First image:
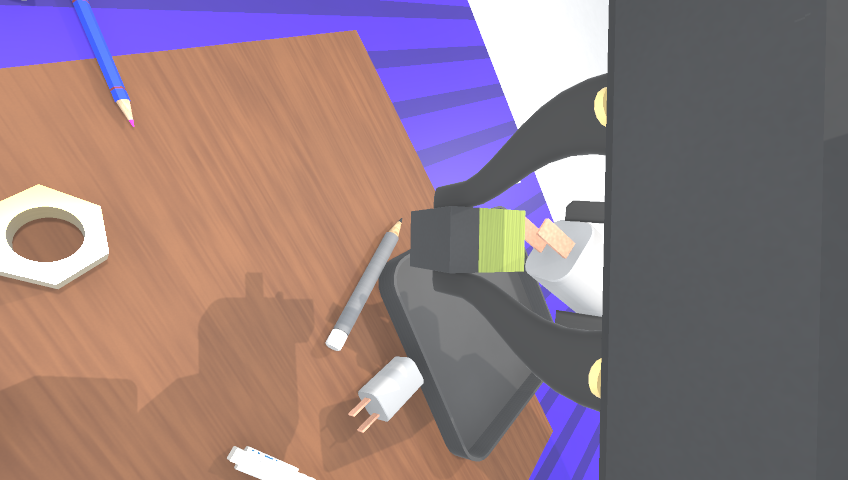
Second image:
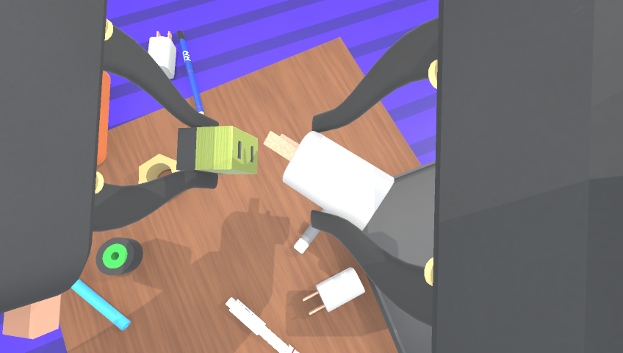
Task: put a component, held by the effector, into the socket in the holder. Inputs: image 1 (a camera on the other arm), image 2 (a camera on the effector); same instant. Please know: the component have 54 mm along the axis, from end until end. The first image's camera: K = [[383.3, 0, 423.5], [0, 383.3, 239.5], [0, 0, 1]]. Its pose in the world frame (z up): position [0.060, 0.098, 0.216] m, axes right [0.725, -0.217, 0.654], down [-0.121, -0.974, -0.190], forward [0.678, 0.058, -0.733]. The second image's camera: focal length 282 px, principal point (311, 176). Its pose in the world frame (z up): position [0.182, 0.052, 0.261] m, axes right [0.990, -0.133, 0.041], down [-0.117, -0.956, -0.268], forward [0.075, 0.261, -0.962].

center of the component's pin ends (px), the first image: (529, 223)
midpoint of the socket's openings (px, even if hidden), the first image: (498, 240)
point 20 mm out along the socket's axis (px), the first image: (544, 241)
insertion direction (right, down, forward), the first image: [-0.90, -0.02, -0.45]
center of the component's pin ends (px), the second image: (273, 138)
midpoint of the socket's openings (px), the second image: (246, 152)
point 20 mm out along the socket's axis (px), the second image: (288, 151)
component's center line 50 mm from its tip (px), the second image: (370, 199)
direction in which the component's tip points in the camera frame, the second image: [-0.82, -0.53, 0.21]
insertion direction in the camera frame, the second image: [-0.97, 0.00, 0.22]
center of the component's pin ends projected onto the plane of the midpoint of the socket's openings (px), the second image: (246, 139)
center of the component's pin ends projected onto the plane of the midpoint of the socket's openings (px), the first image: (499, 222)

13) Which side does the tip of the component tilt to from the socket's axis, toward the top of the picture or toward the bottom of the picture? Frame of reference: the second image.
up

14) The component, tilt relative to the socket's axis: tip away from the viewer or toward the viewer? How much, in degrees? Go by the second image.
away, 6°

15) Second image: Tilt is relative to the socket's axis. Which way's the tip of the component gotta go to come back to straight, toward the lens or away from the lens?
Toward

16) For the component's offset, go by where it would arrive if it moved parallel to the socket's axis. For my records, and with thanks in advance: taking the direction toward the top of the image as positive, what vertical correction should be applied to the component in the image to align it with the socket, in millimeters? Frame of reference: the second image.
-5.8 mm

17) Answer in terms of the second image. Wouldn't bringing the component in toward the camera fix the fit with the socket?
Yes

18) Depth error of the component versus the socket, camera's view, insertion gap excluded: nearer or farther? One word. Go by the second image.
farther

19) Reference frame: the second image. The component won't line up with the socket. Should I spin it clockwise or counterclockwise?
Spin it 8° clockwise.

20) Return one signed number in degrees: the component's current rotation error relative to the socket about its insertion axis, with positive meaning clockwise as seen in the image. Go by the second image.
-8
